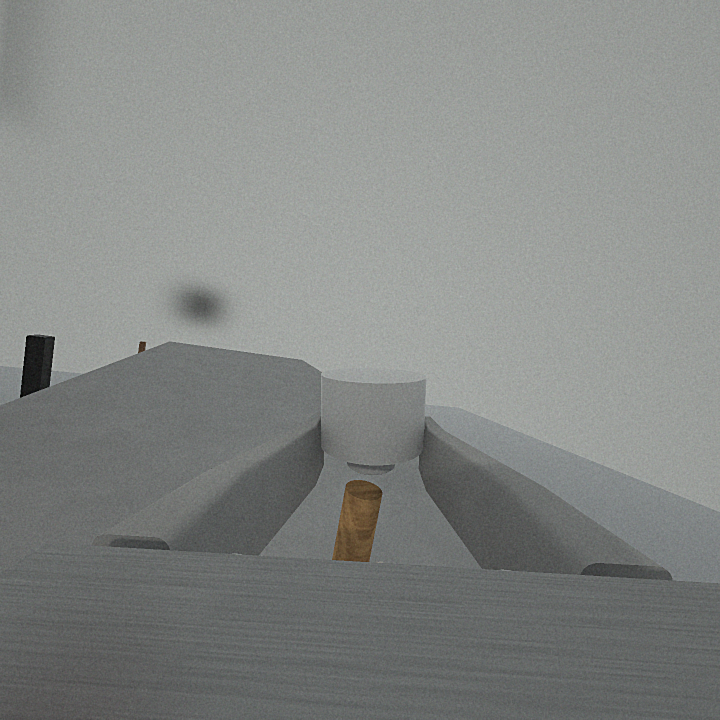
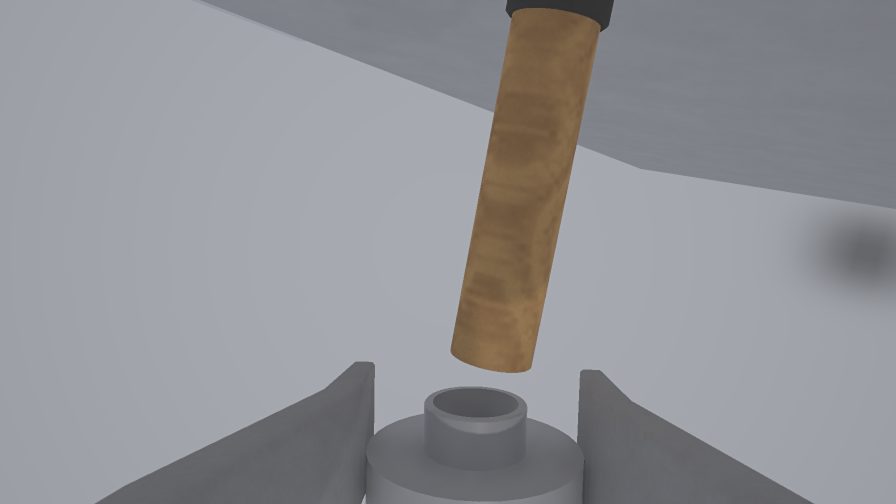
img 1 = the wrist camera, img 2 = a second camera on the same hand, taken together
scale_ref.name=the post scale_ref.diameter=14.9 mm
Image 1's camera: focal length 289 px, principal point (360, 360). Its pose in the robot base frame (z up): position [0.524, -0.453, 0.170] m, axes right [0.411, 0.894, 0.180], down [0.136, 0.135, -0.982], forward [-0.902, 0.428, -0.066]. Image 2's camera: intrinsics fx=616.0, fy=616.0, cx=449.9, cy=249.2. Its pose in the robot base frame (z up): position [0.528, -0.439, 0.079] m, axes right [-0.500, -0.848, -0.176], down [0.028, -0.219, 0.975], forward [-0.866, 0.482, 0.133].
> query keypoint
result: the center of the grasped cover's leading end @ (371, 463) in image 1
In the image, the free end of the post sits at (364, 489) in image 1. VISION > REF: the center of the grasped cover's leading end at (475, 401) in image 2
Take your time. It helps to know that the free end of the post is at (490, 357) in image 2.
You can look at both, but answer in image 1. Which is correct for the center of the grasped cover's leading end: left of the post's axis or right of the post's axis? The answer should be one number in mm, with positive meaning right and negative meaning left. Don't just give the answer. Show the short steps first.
Leading end at (371, 463), post at (364, 489)
Gap along the axis ≈ 9.8 mm
Pushed straight on, it lands at (366, 486)
Its miss has a component of 2.1 px right
Scale that way ≈ 2.5 px/mm
Offset = 2.1 / 2.5 = 0.8 mm
Answer: 0.8
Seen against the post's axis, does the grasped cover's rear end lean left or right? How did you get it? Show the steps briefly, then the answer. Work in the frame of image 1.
Leading end at (371, 463)
30 mm back along its center line: (372, 390)
If it were straight, that would be at (384, 391)
The difference has a component of 11.7 px left
At about 2.54 px/mm, that's 11.7 / 2.54 = 4.6 mm
Its rear end leans asin(4.6 / 30) = 9° that way, so its leading end points right
Answer: Left
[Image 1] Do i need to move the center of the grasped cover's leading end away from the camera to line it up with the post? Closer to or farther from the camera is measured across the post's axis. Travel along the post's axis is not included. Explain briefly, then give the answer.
Image 1: leading end at (371, 463), post at (364, 489)
Image 2: leading end at (475, 401), post at (490, 357)
Let g be the gap along the axis, d the offset away from image 1's camera, and s the offset to the right in image 1
s ≈ 0.8 mm
In image 1 it looks 9.9 mm out along the axis: 0.89 g + 0.46 d = 9.9
In image 2 it looks 8.6 mm out along the axis: 0.96 g - 0.28 d + 0.04 s = 8.6
Solving: g = 9.7 mm, d = 2.7 mm
Answer: No
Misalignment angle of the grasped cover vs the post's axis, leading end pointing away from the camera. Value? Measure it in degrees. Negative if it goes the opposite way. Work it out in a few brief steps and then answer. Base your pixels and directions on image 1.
If it were straight, the grasped cover would be seen about 67° from end-on
It's seen about 65° from end-on
Its rear end leans 67 - 65 = 2° toward the camera, so its leading end points away from the camera
Answer: 2
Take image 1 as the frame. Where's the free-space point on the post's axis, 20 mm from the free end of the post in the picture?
(373, 441)
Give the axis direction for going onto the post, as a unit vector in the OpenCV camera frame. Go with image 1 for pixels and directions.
[-0.18, 0.98, 0.07]
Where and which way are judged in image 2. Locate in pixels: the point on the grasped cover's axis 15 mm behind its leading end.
(473, 478)
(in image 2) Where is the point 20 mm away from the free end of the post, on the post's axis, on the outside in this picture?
(470, 460)
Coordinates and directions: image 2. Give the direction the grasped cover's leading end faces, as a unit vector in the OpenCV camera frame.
[0.02, -1.00, -0.09]
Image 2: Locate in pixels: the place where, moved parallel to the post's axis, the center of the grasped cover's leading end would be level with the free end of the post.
(485, 352)
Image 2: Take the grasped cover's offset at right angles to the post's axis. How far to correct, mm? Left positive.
-1.2 mm
